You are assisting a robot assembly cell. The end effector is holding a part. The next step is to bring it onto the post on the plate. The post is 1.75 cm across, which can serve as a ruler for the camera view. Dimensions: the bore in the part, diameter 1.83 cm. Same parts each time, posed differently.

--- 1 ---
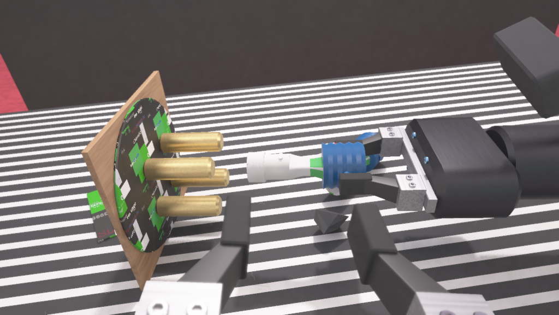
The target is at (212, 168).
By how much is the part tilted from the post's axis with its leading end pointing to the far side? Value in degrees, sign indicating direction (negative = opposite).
0
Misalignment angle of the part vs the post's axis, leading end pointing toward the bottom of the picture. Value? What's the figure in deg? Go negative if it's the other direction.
0
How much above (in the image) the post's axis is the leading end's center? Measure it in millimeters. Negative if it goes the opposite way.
0.0
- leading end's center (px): (248, 167)
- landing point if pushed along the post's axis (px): (212, 168)

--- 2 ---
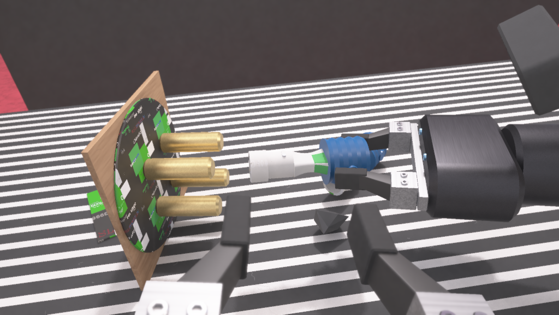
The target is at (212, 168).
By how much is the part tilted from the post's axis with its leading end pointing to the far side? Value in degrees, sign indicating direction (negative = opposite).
-11
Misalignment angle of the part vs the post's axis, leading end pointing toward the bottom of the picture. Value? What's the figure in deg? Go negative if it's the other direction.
+3
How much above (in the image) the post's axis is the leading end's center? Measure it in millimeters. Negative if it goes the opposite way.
+0.3
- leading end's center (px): (249, 166)
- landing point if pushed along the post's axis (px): (208, 167)

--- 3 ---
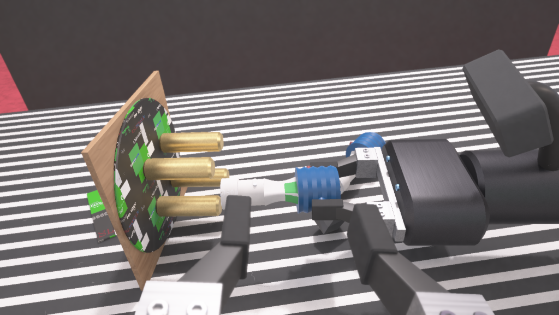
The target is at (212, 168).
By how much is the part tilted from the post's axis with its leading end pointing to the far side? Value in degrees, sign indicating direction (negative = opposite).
-6
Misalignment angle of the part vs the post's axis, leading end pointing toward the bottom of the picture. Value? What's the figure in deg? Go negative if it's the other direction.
+2
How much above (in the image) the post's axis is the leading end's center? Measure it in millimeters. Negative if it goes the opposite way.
-20.4
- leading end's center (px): (222, 194)
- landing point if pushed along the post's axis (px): (210, 194)

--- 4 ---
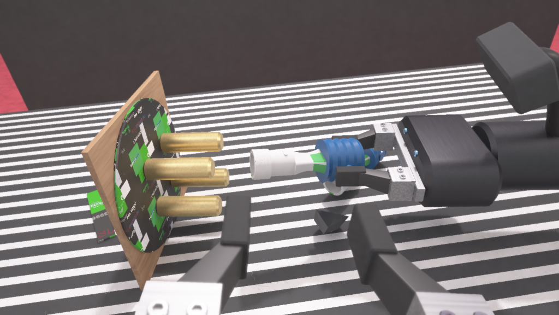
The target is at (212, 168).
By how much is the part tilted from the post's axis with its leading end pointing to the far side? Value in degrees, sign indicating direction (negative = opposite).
-18
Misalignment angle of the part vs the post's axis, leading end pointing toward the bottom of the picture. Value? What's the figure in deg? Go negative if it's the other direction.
+2
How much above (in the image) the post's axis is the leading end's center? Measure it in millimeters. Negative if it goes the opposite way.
+2.0
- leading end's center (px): (252, 164)
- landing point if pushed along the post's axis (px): (212, 165)

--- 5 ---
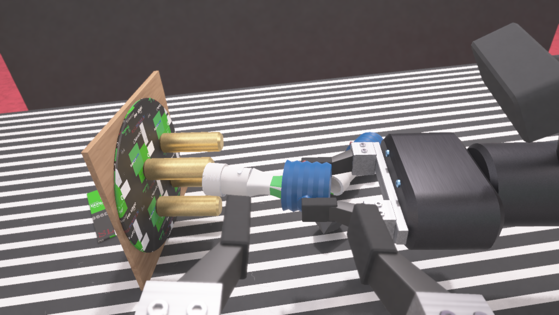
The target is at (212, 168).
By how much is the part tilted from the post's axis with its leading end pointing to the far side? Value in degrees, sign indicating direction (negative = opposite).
+6
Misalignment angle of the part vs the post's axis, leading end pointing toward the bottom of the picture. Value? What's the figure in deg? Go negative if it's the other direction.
-5
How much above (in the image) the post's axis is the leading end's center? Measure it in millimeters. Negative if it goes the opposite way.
-8.2
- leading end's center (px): (208, 178)
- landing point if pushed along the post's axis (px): (205, 178)

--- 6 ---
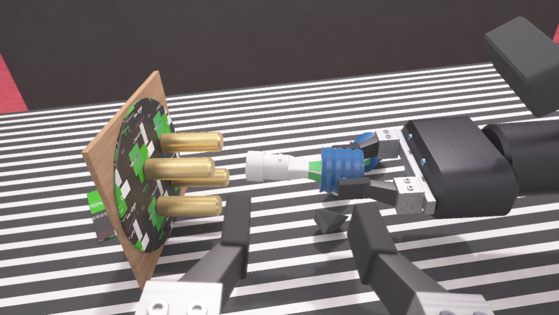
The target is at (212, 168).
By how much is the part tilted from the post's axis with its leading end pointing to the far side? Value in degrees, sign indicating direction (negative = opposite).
0
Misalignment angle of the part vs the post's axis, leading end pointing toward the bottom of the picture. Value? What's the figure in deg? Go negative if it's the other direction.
-4
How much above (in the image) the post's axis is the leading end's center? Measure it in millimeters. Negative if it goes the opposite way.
+1.3
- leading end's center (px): (247, 165)
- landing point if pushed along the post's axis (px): (213, 166)

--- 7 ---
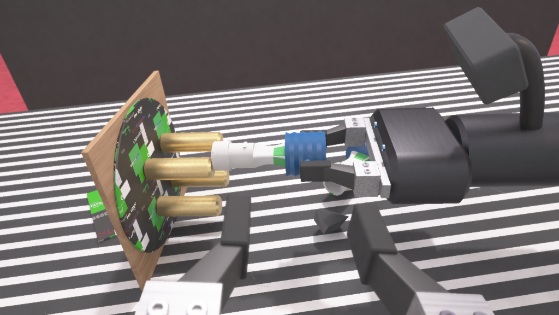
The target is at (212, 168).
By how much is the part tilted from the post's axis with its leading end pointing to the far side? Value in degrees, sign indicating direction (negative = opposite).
0
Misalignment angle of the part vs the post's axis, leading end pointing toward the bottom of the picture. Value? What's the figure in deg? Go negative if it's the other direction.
0
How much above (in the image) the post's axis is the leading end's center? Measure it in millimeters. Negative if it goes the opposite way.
+9.5
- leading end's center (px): (214, 156)
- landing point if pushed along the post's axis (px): (214, 156)

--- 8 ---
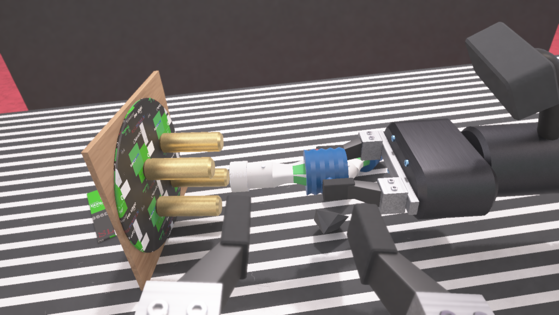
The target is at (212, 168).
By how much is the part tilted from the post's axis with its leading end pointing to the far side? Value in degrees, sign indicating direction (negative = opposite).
-3
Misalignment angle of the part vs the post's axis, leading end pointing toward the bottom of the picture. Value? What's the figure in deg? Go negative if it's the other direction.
+3
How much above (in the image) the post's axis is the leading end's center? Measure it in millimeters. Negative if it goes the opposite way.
-7.4
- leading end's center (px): (231, 177)
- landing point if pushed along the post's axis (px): (212, 177)
